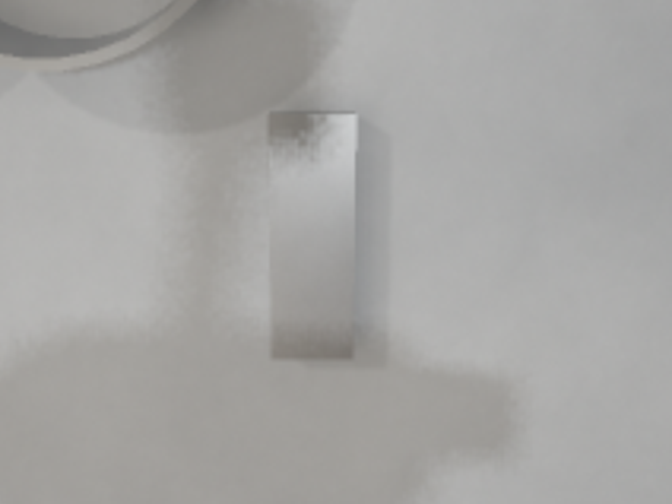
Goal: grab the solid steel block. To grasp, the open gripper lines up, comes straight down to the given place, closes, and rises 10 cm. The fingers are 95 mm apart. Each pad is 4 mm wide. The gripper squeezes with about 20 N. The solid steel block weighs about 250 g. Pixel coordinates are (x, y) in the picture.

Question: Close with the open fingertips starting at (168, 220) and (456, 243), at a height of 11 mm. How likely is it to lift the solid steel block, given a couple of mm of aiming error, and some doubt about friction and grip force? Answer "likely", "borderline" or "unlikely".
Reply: likely
